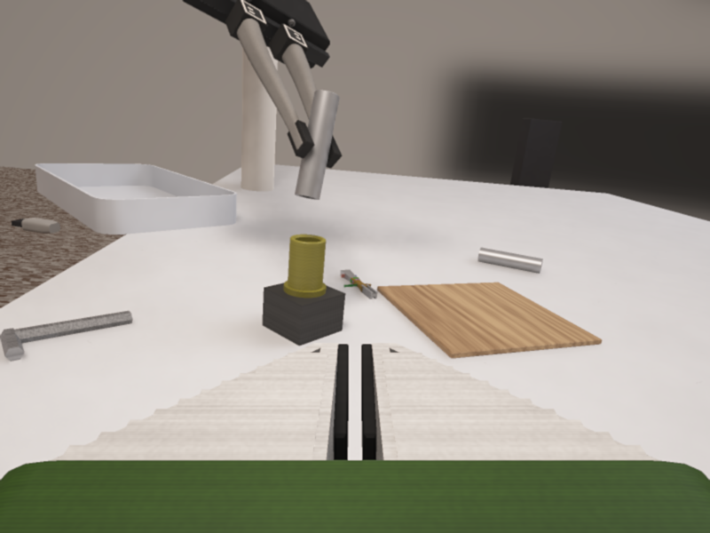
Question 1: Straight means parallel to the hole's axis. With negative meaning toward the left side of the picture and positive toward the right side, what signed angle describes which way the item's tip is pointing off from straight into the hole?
-7.4°

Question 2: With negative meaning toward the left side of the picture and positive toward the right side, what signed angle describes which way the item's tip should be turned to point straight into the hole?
+7.4°

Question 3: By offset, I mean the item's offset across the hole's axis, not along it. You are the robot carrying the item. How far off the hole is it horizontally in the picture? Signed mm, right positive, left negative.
-2.0 mm

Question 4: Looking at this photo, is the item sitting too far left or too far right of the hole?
It's sitting too far left.

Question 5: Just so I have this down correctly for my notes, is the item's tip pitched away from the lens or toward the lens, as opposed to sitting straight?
Toward

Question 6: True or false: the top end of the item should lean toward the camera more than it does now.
True

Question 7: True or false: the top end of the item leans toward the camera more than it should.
False
